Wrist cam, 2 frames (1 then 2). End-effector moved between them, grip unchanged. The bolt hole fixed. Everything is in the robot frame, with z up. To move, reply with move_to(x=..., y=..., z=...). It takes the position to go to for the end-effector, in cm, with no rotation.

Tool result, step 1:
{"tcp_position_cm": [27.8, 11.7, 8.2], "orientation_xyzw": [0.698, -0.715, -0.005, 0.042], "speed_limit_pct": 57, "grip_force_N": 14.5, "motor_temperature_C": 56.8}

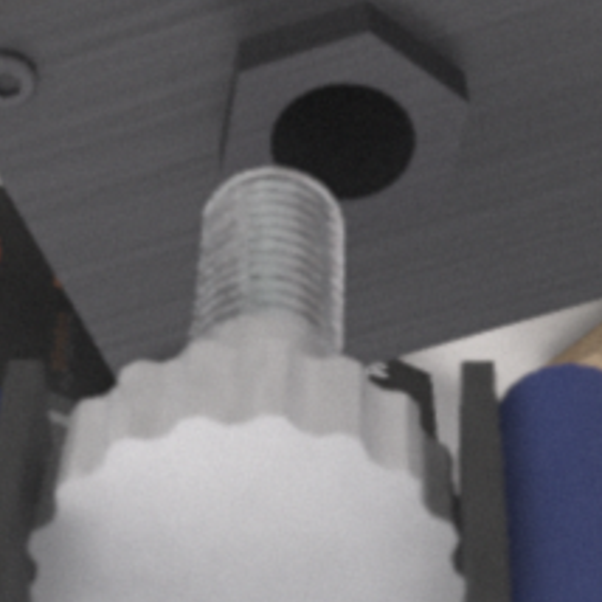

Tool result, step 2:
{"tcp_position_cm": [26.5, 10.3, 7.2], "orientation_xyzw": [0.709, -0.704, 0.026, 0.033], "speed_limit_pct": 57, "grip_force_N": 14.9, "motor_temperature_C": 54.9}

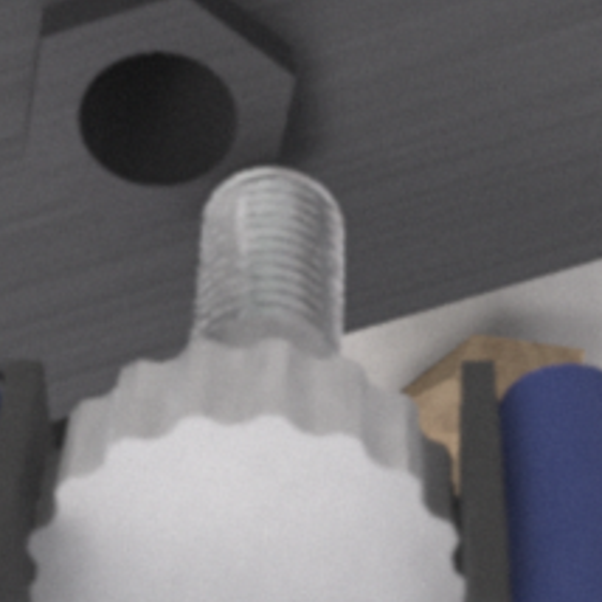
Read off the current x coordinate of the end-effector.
26.5
